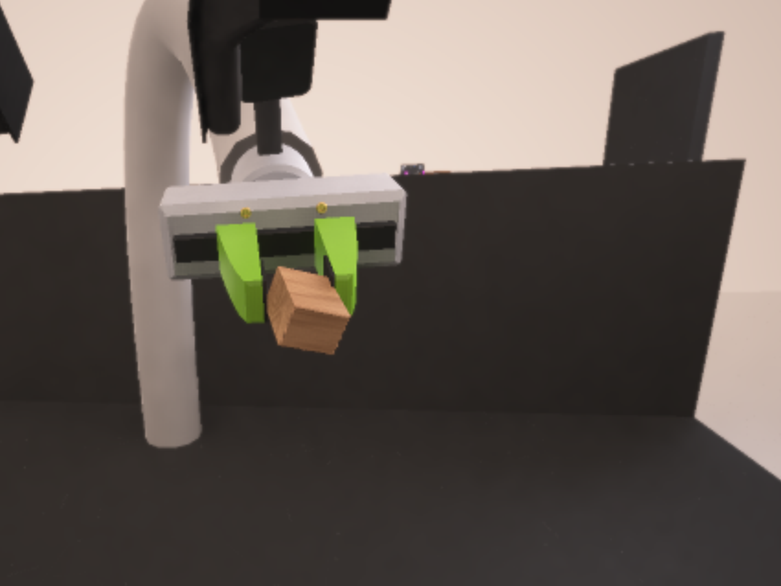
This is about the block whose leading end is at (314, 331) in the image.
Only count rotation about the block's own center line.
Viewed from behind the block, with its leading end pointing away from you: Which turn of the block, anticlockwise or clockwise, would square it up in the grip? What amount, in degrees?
Clockwise, 21 degrees

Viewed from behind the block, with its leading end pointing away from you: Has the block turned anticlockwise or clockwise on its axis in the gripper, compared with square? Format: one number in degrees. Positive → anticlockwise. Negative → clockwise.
+21

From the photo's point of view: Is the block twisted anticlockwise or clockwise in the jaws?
Clockwise
